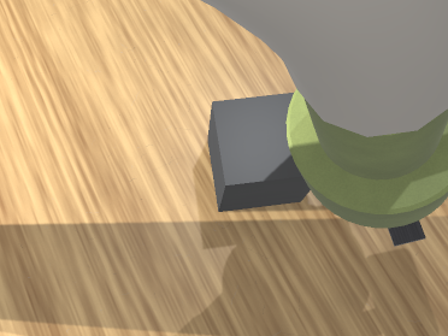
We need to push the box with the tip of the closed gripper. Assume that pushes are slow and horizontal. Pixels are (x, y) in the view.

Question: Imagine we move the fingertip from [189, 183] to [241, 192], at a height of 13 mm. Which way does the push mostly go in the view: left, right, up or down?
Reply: right

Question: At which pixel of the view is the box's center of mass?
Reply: [259, 154]

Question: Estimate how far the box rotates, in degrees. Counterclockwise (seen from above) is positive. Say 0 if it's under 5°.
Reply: 17
